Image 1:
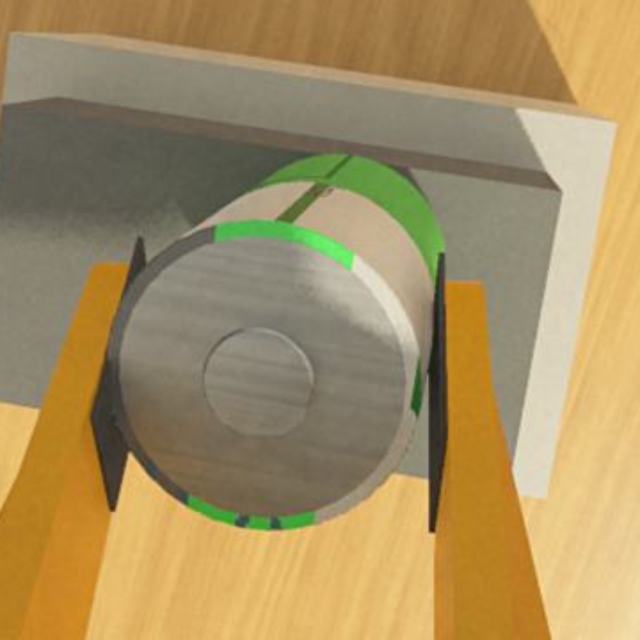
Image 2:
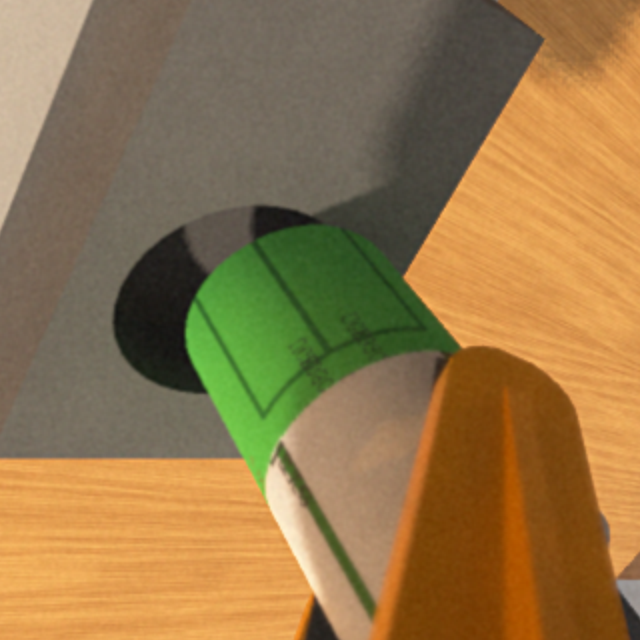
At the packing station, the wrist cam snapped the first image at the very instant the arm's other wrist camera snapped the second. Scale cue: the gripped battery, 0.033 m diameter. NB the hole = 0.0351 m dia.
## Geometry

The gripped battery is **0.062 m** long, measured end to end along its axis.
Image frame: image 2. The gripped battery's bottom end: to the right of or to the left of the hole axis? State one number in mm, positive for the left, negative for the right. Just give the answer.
-6.0
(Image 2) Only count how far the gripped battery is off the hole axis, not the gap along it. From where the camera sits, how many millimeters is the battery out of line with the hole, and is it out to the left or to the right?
6.0 mm, to the right
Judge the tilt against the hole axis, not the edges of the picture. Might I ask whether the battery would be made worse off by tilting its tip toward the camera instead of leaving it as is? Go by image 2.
No
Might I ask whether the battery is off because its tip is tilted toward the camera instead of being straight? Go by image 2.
No
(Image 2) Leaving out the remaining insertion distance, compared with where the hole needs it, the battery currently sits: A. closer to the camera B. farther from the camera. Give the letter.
B
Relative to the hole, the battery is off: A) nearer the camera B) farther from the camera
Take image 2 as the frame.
B
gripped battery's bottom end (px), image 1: x=337, y=260
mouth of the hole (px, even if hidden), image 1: x=331, y=314
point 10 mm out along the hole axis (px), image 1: x=325, y=329
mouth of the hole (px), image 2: x=243, y=305
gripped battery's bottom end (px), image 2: x=296, y=314
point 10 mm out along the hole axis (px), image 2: x=267, y=346
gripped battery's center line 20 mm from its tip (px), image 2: x=350, y=393
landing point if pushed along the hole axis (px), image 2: x=294, y=311
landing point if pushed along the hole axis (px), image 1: x=338, y=259
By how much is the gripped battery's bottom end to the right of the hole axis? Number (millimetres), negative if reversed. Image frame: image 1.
0.9
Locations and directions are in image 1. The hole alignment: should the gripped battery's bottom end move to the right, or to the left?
left
